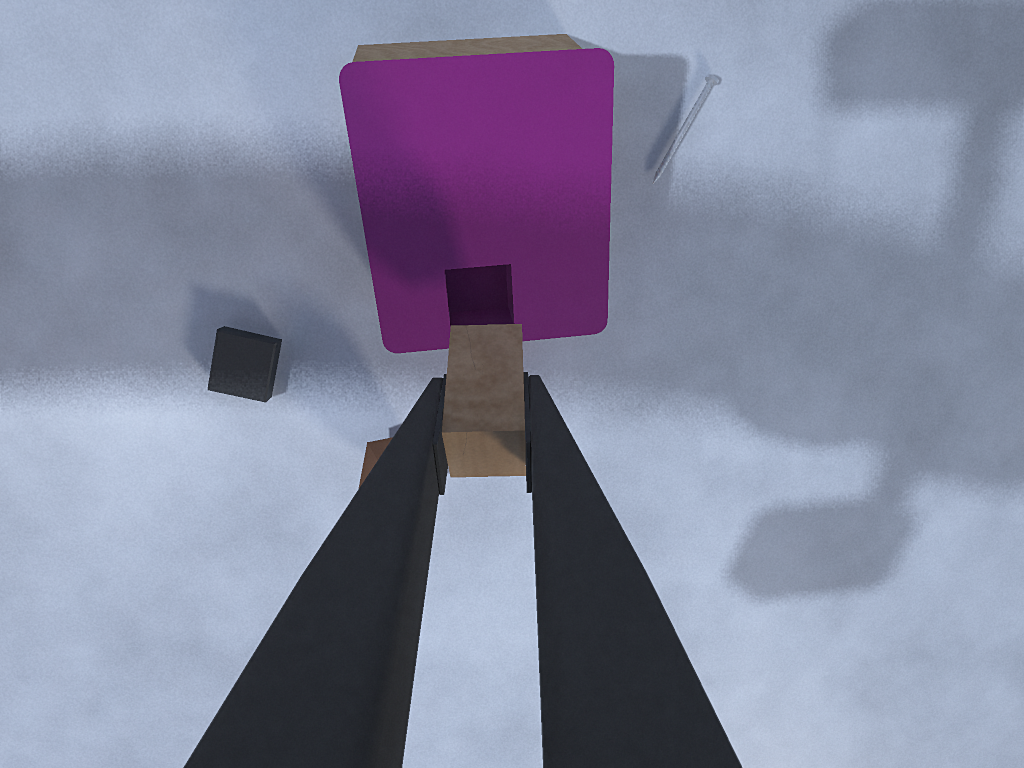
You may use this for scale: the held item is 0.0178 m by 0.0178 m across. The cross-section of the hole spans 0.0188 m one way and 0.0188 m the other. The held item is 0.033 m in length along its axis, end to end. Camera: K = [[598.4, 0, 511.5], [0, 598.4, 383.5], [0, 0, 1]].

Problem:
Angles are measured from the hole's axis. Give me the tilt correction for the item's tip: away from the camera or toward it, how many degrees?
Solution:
Away from the camera, 20°
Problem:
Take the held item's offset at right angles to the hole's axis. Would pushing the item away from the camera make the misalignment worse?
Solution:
Yes
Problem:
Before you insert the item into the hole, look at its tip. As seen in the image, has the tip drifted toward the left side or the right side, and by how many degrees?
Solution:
The right side, 9 degrees
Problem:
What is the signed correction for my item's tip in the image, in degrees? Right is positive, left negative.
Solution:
-9°
